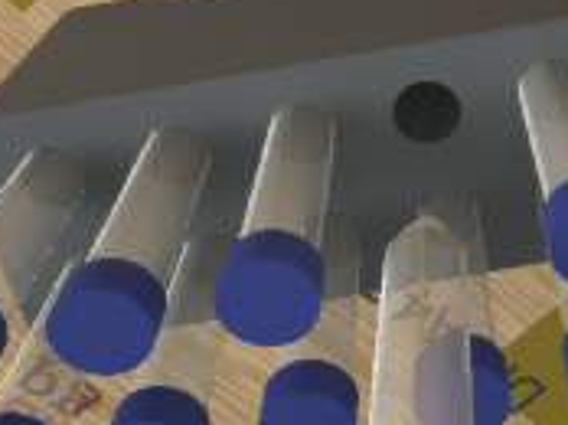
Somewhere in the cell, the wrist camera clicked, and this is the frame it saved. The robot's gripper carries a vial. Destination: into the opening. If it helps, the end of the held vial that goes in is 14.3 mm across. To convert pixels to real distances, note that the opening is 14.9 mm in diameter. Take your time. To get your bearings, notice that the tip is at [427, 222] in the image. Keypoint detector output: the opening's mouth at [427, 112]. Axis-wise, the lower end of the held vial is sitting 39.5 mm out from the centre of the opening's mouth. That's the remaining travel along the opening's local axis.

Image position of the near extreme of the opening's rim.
[425, 81]
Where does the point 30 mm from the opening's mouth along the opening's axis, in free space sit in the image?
[430, 177]
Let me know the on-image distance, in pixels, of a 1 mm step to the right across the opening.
4.6
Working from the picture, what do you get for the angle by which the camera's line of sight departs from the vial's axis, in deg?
30.7
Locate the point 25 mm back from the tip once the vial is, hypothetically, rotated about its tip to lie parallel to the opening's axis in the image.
[429, 301]
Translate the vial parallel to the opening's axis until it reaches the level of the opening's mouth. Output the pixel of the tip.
[423, 130]
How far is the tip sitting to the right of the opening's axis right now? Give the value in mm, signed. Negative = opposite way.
-0.9
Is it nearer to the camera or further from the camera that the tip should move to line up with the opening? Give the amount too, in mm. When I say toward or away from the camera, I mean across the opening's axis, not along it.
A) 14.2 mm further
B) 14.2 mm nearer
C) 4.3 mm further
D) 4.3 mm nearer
D
